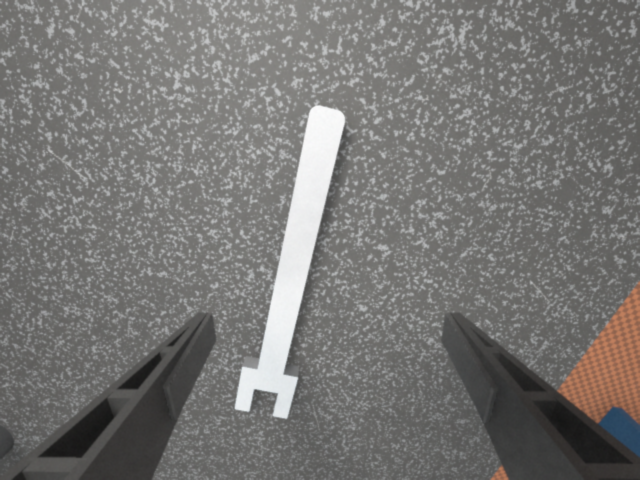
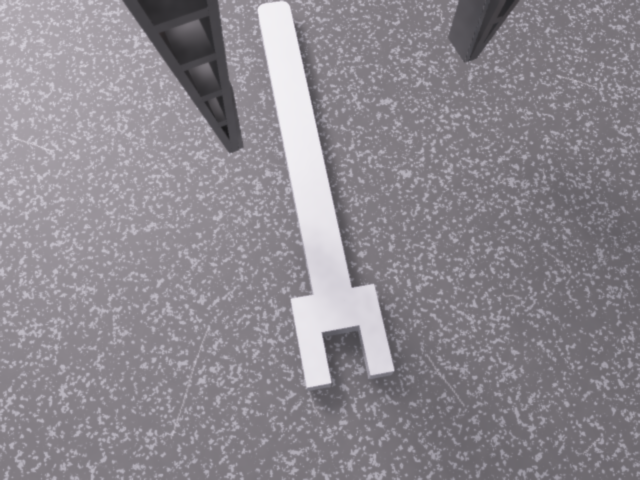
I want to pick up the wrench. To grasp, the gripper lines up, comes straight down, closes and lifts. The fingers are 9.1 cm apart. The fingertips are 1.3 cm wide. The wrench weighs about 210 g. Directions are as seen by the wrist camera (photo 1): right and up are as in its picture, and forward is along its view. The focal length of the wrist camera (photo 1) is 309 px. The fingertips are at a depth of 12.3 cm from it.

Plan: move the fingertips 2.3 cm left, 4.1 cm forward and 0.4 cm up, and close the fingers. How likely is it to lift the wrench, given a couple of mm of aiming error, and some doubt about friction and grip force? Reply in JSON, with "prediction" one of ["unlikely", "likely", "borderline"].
{"prediction": "likely"}

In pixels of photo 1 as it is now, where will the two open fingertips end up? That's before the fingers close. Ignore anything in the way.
[198, 297] and [369, 297]
